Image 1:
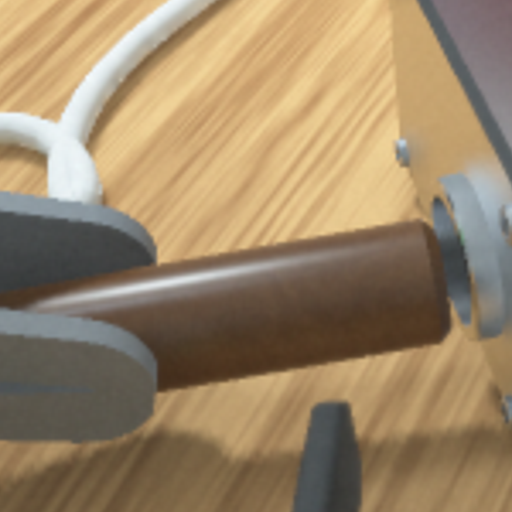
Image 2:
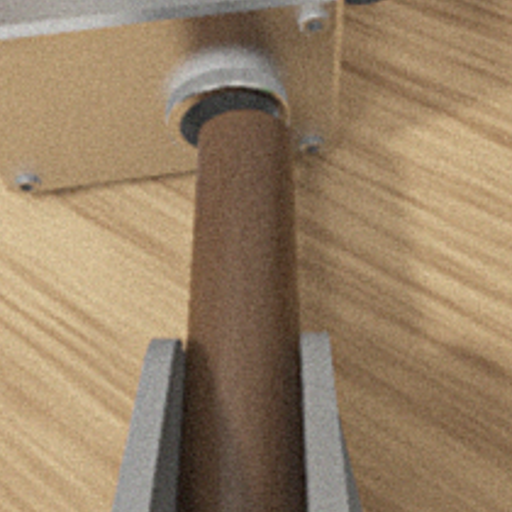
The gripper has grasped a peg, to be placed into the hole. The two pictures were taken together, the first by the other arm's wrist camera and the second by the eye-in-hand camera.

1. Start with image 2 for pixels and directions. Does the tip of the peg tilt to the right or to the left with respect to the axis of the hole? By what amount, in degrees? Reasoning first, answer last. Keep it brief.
Tip at (245, 130)
50 mm back along its center line: (242, 429)
If it were straight, that would be at (284, 422)
The difference has a component of 42.8 px to the left
At about 7.24 px/mm, that's 42.8 / 7.24 = 5.9 mm
Its back end leans asin(5.9 / 50) = 7° that way, so its tip points to the right
Answer: right, 7°
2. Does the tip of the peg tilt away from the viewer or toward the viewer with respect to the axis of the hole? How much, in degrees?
toward, 2°
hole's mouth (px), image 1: (451, 261)
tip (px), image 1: (442, 278)
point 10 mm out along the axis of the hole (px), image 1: (381, 278)
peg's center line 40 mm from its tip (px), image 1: (155, 329)
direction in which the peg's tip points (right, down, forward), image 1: [0.98, -0.17, 0.12]
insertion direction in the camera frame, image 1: [0.95, -0.23, 0.23]
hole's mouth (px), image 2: (229, 124)
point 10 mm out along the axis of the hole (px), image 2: (234, 169)
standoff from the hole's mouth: 2.1 mm
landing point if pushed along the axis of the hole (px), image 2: (244, 121)
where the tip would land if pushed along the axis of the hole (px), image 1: (457, 275)
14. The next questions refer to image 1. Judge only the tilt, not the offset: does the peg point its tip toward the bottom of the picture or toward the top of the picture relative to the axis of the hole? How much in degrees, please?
down, 4°
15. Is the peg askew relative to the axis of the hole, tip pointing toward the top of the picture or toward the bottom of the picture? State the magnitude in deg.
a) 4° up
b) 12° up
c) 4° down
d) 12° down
c
